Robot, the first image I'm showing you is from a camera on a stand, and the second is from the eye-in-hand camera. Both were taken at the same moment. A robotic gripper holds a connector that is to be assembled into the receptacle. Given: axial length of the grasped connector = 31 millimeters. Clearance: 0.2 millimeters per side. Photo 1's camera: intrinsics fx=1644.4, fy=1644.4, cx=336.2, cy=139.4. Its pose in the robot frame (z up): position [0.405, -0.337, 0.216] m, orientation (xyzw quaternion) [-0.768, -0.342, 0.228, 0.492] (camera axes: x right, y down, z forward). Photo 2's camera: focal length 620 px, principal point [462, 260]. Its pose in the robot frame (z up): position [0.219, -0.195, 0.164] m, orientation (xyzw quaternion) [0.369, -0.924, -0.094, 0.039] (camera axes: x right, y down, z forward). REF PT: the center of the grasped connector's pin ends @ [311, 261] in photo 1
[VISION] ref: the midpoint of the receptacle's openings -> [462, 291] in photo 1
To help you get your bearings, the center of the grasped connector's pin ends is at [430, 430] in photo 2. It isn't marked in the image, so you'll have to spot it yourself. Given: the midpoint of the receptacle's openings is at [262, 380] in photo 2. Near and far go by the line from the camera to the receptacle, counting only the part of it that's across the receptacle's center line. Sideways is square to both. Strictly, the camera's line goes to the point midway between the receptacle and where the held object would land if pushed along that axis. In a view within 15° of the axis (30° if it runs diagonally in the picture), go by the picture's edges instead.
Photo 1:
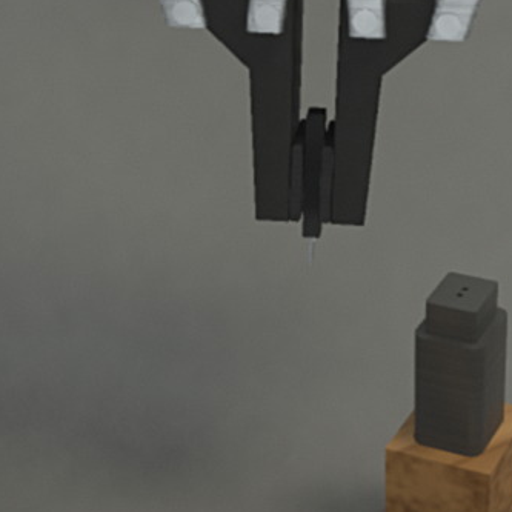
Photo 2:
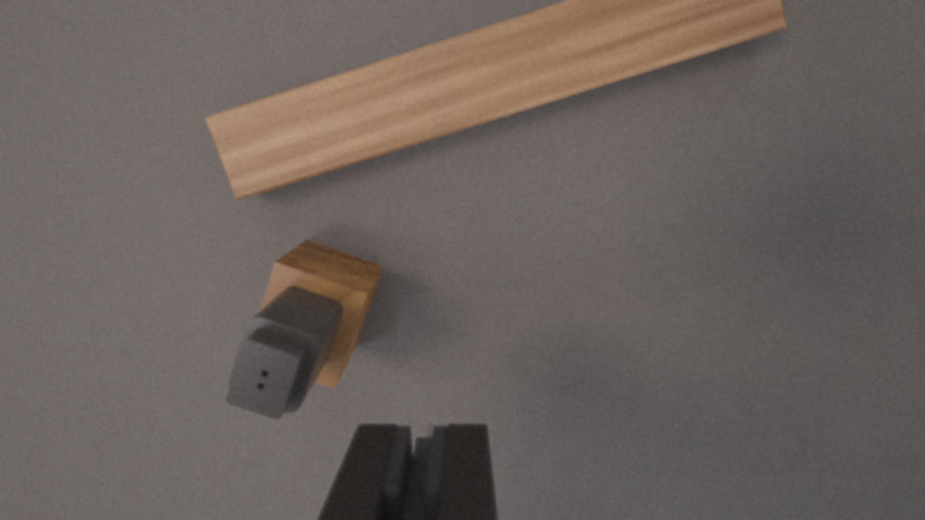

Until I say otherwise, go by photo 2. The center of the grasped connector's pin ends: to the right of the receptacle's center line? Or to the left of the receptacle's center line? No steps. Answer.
Right

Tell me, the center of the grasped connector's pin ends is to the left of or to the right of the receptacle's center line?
Right

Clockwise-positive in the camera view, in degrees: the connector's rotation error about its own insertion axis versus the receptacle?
-22°

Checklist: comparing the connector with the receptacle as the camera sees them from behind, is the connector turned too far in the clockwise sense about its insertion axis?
No

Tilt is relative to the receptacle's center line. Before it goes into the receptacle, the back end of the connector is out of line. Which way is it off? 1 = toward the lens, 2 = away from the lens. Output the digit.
2

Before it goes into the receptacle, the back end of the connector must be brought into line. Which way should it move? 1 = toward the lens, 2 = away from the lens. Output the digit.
1
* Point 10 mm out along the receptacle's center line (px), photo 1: [463, 245]
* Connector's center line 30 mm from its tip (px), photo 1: [316, 114]
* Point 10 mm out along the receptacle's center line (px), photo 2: [243, 404]
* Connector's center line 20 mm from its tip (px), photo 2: [419, 511]
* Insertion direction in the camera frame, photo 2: [0.00, -0.20, 0.98]
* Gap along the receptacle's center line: 0.4 mm
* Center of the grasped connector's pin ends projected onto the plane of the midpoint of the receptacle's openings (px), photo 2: [430, 429]
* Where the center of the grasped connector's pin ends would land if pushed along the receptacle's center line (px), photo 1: [311, 263]

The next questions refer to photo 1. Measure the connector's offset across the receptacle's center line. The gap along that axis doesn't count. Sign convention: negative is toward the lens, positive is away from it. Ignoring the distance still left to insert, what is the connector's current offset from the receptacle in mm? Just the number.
11.3
